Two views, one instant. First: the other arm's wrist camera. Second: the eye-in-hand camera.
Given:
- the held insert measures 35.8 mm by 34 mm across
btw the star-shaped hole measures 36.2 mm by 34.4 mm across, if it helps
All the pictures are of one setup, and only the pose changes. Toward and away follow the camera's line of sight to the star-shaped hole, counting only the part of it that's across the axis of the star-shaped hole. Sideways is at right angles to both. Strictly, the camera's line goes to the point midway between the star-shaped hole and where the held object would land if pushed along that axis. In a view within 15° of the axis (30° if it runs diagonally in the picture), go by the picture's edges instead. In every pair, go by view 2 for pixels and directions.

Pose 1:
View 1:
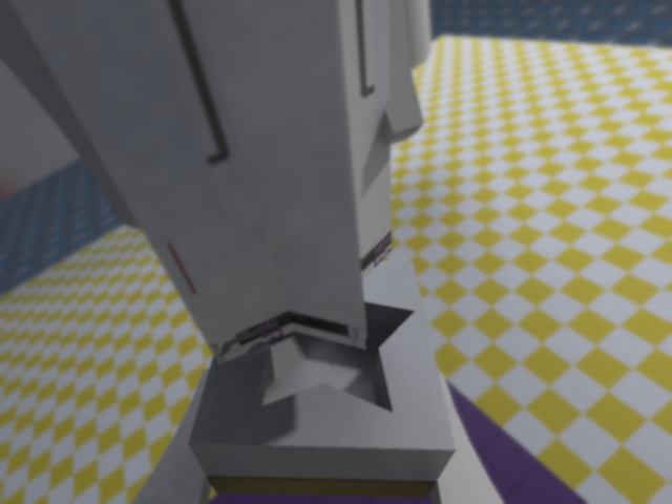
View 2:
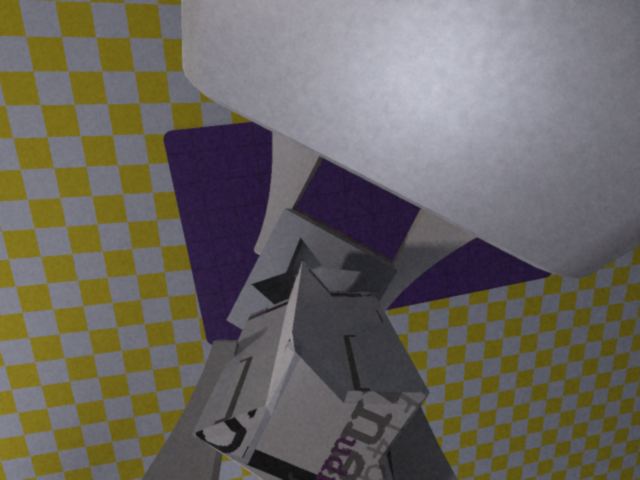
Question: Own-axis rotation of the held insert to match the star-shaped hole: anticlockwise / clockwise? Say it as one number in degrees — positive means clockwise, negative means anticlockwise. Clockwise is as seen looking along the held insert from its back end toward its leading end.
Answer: 3.0

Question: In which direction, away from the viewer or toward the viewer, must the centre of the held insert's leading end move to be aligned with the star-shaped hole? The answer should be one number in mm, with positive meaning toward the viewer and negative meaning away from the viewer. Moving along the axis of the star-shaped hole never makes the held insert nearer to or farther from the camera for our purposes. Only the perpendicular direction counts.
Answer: 3.0
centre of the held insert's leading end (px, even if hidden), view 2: [315, 320]
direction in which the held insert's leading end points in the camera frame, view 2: [0.01, -0.17, 0.99]

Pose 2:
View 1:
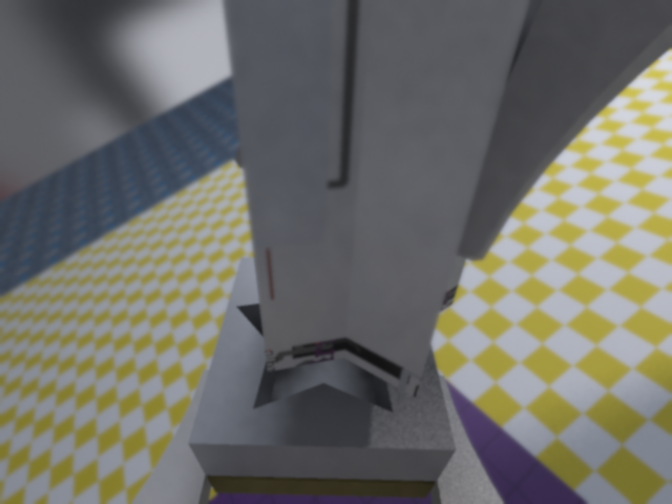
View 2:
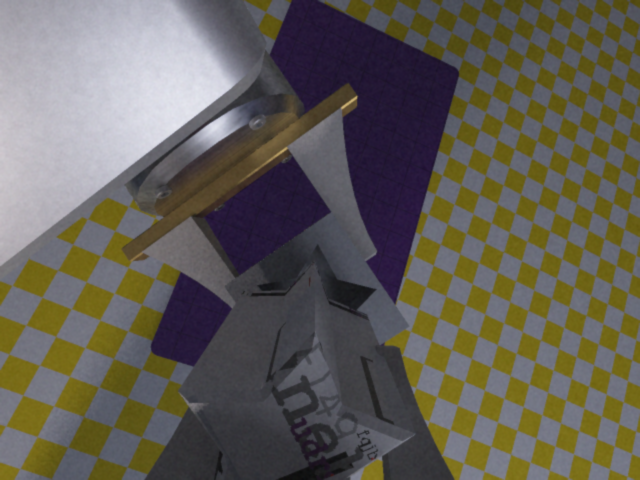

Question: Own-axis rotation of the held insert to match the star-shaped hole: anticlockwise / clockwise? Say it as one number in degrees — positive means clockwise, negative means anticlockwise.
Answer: -9.9

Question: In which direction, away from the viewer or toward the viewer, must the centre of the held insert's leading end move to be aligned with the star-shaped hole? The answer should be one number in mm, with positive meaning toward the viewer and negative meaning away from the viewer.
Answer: 3.7
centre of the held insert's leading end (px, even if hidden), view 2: [301, 320]
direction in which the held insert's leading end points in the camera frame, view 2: [0.01, -0.17, 0.99]

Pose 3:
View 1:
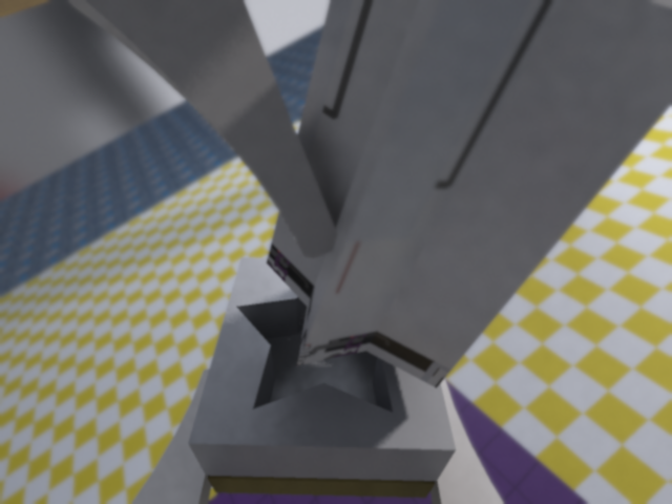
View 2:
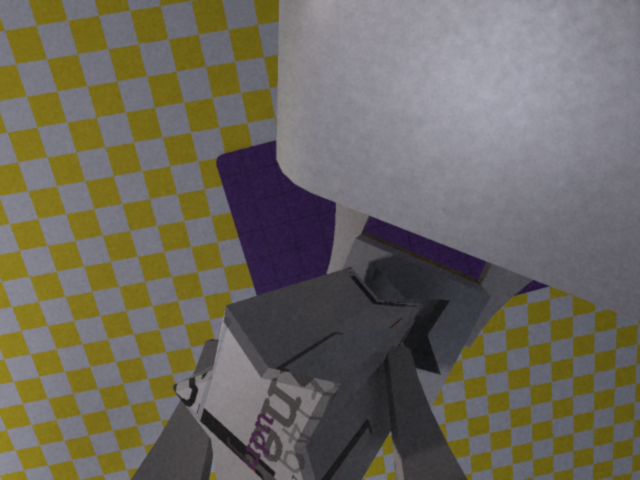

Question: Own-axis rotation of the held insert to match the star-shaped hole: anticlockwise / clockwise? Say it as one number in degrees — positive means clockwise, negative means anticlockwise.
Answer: 1.3
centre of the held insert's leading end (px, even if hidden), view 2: [367, 331]
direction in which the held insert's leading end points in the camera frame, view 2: [0.51, -0.07, 0.86]
